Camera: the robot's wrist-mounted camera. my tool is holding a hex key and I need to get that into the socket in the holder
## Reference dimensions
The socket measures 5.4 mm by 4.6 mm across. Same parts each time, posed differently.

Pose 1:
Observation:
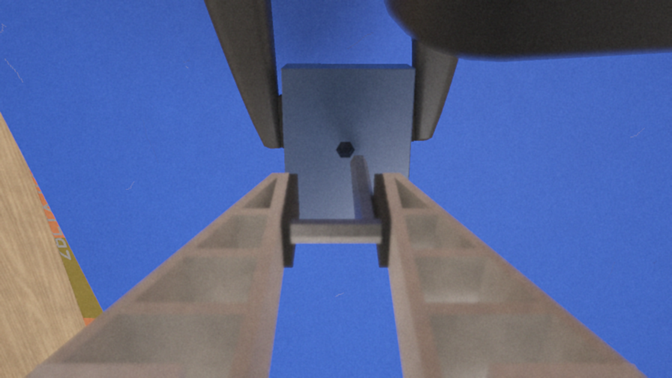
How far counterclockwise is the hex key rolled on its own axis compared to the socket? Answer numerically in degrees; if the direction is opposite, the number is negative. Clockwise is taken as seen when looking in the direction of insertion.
0
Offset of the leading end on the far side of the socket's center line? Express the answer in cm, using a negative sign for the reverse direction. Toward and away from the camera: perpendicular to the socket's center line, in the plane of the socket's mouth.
0.24
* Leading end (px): (358, 161)
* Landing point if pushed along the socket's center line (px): (357, 156)

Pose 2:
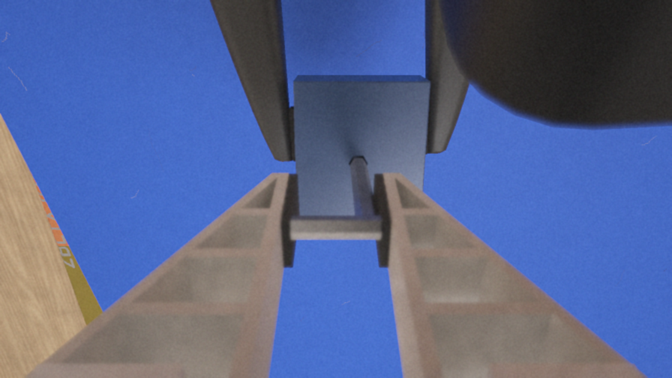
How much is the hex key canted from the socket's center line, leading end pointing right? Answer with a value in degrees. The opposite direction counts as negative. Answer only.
0
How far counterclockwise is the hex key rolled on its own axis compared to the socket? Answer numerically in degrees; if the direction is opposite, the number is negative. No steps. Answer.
0
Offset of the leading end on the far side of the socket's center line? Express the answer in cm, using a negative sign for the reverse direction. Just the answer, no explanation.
0.00
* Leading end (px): (358, 165)
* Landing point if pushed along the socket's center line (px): (358, 163)

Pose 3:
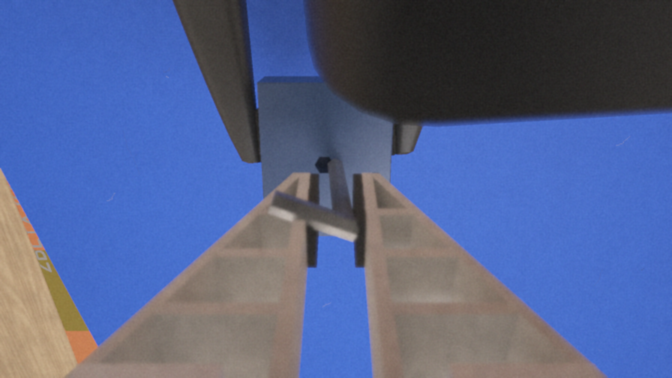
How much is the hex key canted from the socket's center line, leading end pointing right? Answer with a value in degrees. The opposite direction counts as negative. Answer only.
-2
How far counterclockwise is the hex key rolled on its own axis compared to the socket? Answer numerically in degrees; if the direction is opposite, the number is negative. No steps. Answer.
-21
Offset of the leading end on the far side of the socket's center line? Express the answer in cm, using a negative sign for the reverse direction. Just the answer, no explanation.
0.01
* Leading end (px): (335, 166)
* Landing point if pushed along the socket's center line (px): (335, 165)

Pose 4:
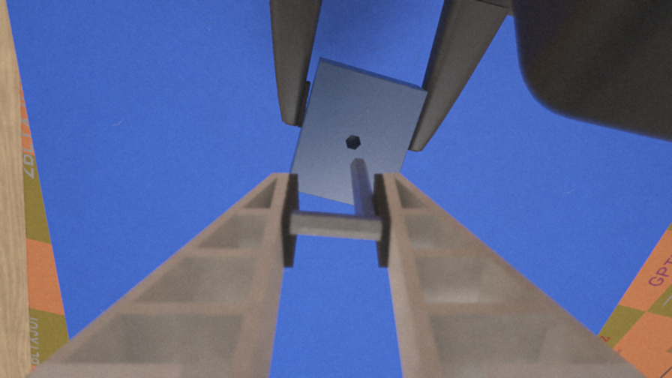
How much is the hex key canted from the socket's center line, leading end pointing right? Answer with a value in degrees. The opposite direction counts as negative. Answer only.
3
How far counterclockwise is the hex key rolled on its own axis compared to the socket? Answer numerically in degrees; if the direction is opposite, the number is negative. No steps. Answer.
11
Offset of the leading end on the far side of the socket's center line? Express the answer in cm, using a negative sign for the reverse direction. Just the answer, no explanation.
-0.13
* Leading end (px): (358, 165)
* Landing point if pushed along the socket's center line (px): (350, 139)
